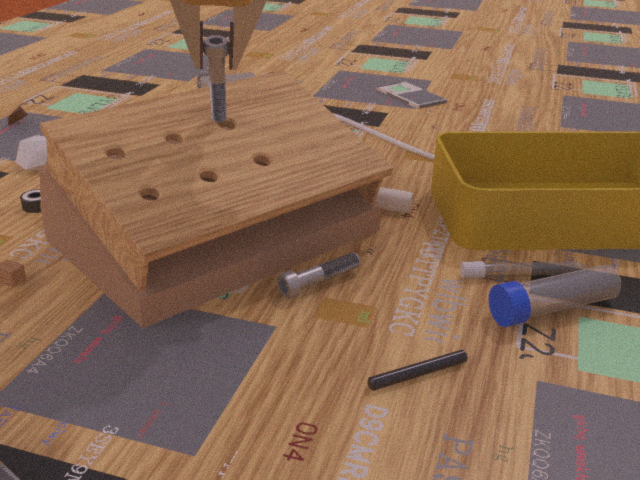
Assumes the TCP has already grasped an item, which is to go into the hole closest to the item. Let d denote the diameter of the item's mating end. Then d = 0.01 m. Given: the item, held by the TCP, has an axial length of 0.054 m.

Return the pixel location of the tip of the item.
(219, 118)
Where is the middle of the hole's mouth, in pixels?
(227, 123)
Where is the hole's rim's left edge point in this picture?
(219, 122)
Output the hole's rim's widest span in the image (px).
17
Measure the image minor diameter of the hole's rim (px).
9
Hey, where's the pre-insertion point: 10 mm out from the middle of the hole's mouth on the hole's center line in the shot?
(229, 110)
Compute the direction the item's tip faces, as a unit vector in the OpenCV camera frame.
[-0.06, 0.73, 0.68]
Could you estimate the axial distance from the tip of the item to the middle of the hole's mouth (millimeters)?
0.9
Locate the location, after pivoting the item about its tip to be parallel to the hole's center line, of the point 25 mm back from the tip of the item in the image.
(224, 84)
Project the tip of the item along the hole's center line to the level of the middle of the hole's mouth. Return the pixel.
(218, 119)
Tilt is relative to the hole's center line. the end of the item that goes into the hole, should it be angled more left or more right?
left
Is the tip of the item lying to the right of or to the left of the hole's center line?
Left
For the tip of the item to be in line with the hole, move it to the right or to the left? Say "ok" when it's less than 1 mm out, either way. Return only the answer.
Right
